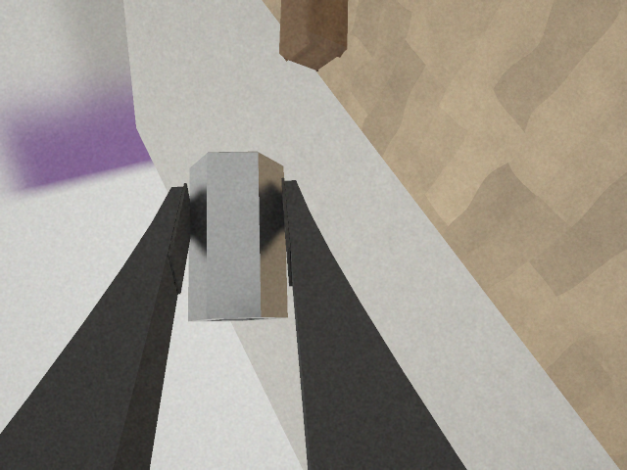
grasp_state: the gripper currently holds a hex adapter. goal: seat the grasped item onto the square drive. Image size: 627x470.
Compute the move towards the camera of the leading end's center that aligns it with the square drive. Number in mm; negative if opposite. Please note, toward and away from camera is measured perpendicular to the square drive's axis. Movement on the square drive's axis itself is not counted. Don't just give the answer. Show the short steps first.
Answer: Leading end at (236, 166), square drive at (312, 58)
Gap along the axis ≈ 22.6 mm
Pushed straight on, it lands at (241, 89)
Its miss has a component of 35.7 px further from the camera
Scale that way ≈ 1.85 px/mm
Offset = 35.7 / 1.85 = 19.3 mm
Answer: 19.3
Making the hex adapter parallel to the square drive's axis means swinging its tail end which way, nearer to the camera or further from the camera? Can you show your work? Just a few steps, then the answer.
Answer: If it were straight, the hex adapter would be seen about 73° from end-on
It's seen about 71° from end-on
Its tail end leans 73 - 71 = 2° nearer to the camera, so its leading end points further from the camera
Answer: Further
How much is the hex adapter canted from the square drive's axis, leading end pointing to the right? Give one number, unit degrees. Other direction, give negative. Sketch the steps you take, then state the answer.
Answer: Leading end at (236, 166)
30 mm back along its center line: (237, 275)
If it were straight, that would be at (230, 275)
The difference has a component of 7.1 px to the right
At about 3.84 px/mm, that's 7.1 / 3.84 = 1.8 mm
Its tail end leans asin(1.8 / 30) = 3° that way, so its leading end points to the left
Answer: -3
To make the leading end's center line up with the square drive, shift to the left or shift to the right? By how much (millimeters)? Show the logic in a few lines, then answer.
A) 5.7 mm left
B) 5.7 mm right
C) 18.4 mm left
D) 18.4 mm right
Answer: Leading end at (236, 166), square drive at (312, 58)
Gap along the axis ≈ 22.6 mm
Pushed straight on, it lands at (241, 89)
Its miss has a component of 69.8 px to the left
Scale that way ≈ 3.8 px/mm
Offset = 69.8 / 3.8 = 18.4 mm
Answer: D
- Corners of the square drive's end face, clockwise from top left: (283, 60), (306, 41), (342, 56), (317, 73)
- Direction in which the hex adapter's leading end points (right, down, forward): [-0.04, -0.98, 0.20]
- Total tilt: 4 degrees
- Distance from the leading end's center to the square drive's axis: 26.7 mm
